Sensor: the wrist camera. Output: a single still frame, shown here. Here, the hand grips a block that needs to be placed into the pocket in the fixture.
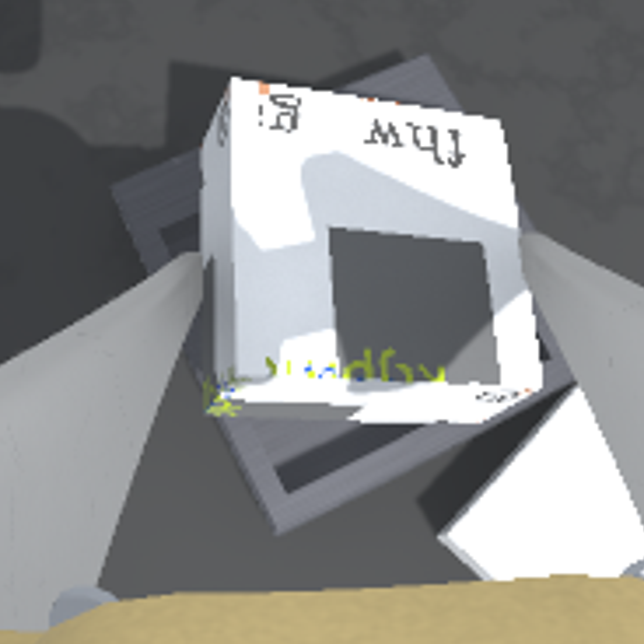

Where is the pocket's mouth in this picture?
(354, 294)
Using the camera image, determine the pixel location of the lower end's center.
(338, 284)
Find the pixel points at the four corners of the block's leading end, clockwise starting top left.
(201, 146), (448, 178), (478, 423), (202, 415)
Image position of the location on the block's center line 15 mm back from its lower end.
(366, 253)
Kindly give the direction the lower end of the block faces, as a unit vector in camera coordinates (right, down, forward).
[-0.36, 0.42, 0.83]
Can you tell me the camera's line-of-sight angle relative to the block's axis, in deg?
31
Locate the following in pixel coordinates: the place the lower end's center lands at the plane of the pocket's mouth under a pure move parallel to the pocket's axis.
(335, 300)
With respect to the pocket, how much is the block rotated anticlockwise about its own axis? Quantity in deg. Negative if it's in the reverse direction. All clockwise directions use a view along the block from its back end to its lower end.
-24
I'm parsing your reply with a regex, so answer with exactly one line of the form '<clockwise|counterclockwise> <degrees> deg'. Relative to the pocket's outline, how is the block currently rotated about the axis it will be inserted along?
clockwise 24 deg
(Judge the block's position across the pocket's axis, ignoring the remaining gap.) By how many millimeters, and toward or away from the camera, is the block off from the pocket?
2 mm toward the camera.
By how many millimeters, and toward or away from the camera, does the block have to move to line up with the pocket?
2 mm away from the camera.
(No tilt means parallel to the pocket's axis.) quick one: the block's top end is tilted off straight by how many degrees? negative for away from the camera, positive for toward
-9°
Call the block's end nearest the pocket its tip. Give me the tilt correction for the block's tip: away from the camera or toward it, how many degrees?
Away from the camera, 9°
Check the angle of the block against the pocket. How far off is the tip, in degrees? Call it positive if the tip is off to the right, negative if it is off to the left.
-15°
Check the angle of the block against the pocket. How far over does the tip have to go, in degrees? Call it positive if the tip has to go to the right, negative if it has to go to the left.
+15°
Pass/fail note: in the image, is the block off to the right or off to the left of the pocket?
Off to the left
